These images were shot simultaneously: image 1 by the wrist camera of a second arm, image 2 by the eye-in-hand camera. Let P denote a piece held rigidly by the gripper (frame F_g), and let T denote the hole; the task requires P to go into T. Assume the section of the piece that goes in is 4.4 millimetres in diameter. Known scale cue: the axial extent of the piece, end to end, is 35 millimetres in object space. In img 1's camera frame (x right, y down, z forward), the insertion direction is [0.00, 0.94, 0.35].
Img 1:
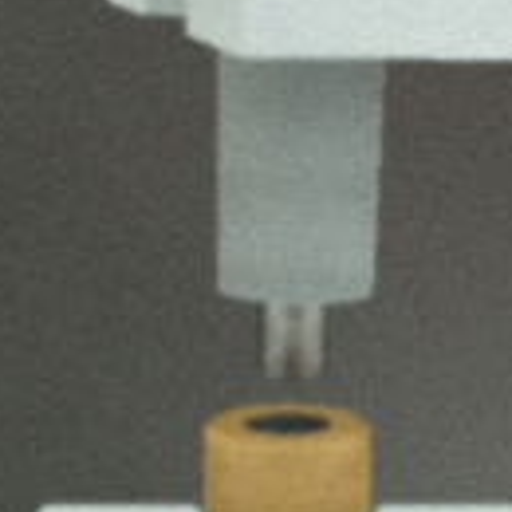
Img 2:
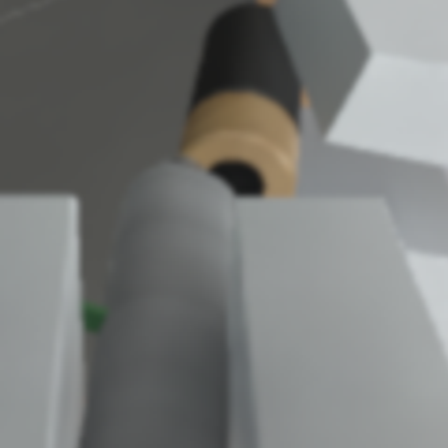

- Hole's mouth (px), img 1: (287, 423)
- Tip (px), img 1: (293, 371)
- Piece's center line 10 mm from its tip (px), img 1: (297, 205)
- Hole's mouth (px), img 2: (233, 185)
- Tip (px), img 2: (180, 177)
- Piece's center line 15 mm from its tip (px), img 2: (167, 303)
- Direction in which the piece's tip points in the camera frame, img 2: [0.05, -0.58, 0.81]
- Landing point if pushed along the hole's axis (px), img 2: (183, 162)
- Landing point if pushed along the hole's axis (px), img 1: (292, 404)

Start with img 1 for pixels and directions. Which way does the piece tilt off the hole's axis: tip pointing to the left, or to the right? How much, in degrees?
1° left

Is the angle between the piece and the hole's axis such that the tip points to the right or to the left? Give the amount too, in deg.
1° left

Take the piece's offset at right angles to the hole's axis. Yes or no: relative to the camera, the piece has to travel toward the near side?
Yes

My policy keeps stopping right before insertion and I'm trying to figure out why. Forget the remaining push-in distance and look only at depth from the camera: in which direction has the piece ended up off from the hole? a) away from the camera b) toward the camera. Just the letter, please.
a

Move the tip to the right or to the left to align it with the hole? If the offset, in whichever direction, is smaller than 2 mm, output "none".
none

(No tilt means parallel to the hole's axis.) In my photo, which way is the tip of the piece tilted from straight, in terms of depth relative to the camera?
Away from the camera

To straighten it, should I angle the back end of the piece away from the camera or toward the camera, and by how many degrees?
Away from the camera, 3 degrees
